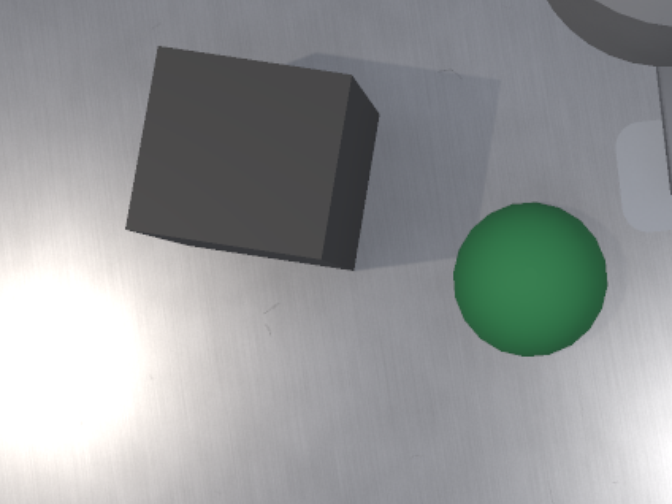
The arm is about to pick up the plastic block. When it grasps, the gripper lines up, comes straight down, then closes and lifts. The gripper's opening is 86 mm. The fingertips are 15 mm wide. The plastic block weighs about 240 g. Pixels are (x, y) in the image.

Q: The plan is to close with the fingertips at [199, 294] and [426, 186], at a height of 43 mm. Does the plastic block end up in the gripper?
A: No.
